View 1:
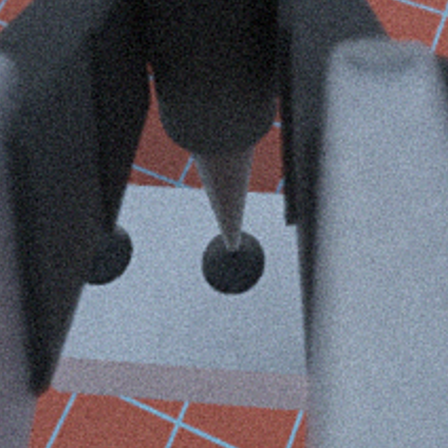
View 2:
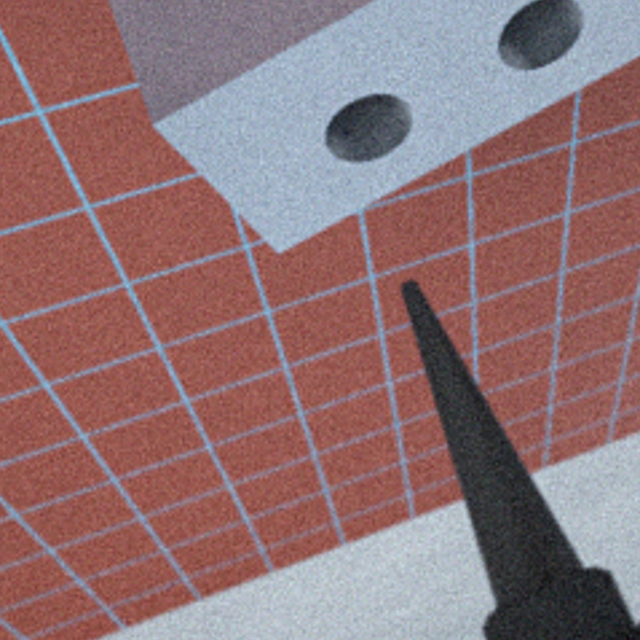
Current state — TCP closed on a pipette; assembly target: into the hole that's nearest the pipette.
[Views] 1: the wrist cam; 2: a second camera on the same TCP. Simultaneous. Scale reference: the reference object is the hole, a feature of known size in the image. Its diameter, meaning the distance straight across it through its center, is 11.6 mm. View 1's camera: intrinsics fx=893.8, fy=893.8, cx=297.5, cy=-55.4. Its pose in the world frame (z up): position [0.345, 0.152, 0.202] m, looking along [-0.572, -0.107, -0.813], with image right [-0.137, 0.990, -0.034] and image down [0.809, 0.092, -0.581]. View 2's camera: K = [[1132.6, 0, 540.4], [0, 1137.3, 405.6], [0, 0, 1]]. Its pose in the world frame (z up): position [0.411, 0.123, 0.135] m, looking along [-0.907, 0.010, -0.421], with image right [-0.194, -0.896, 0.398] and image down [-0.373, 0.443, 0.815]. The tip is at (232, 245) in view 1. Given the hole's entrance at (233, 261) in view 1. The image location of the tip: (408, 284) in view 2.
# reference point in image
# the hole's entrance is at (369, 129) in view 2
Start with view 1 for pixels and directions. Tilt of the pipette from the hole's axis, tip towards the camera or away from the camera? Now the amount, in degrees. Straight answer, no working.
towards, 7°
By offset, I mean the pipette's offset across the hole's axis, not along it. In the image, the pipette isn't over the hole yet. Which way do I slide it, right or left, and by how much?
Left, 1 mm
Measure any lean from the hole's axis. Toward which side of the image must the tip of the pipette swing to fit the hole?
Right
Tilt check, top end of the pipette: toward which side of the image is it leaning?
Right
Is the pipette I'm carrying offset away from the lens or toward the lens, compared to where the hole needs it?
It's offset toward the lens.
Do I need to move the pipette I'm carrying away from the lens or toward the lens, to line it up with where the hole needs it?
I need to move it away from the lens.
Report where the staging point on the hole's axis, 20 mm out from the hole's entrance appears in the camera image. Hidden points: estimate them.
(221, 225)
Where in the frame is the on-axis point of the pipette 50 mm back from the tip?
(212, 45)
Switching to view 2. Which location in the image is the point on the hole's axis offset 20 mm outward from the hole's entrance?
(426, 251)
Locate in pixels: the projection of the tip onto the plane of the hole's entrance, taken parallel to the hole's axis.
(332, 117)
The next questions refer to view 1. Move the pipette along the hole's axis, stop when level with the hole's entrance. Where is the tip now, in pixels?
(246, 291)
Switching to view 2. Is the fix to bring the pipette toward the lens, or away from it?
Away from the lens, 4 mm.
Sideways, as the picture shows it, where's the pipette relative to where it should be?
Too far left
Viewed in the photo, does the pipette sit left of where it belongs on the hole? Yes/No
Yes
